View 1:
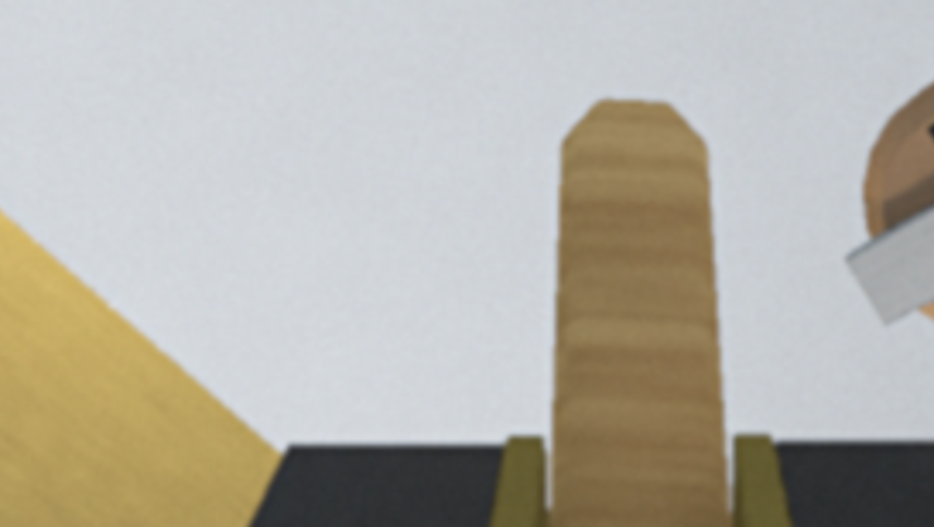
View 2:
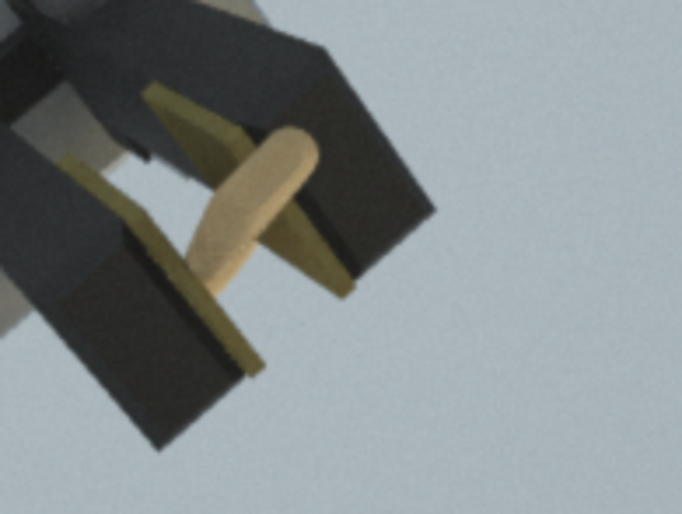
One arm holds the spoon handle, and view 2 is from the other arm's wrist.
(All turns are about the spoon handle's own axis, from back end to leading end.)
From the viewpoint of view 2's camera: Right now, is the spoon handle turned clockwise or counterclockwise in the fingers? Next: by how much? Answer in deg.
5° counterclockwise

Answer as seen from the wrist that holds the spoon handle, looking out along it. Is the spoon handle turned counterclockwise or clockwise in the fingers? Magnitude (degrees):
5° clockwise
